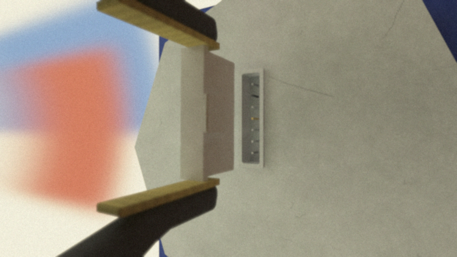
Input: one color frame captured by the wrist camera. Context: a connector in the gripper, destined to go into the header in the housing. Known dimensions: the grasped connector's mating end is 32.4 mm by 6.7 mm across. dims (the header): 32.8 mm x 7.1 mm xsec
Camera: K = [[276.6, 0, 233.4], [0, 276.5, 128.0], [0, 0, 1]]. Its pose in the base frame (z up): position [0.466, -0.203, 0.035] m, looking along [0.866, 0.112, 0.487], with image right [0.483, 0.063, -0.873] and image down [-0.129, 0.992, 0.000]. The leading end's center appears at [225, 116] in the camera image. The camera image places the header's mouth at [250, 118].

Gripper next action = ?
It's lined up and straight, so guide it straight in.

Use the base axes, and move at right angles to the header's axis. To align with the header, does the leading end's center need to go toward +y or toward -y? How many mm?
0.0 mm

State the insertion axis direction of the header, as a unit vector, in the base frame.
[0.99, 0.13, 0.00]

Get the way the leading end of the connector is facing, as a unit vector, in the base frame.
[0.99, 0.14, 0.00]

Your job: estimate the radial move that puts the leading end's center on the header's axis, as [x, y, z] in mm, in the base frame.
[0.0, 0.0, -0.1]

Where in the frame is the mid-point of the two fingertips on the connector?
[210, 114]

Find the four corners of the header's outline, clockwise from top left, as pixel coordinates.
[241, 73], [259, 71], [259, 164], [241, 163]

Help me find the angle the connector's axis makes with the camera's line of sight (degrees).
31.2

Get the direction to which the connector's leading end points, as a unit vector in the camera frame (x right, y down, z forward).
[0.49, 0.01, 0.87]

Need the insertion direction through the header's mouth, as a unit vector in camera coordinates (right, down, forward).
[0.49, 0.00, 0.87]

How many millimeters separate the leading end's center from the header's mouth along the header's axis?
17.7 mm

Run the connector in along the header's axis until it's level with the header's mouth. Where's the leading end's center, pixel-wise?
[250, 118]

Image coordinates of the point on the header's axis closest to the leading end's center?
[225, 116]

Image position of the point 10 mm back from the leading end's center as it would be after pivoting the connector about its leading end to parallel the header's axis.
[206, 115]
